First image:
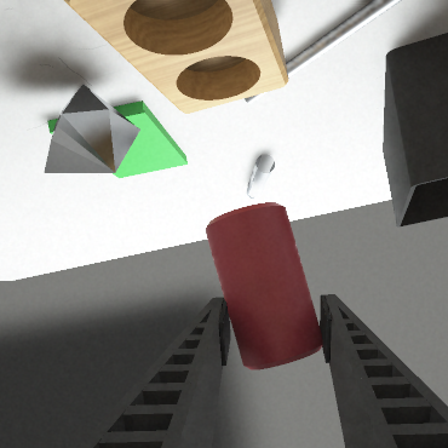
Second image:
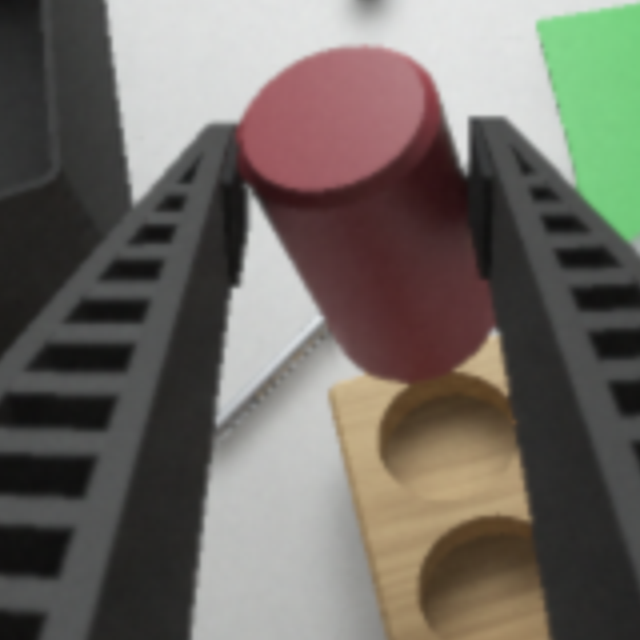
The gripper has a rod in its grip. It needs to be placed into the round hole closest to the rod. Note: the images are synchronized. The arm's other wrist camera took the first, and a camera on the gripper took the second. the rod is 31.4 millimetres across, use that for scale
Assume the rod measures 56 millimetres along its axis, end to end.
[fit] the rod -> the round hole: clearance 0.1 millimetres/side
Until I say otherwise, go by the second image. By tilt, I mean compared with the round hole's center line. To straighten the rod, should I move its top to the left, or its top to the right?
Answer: Top to the right
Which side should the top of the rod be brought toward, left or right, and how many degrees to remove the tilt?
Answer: Right, 5°
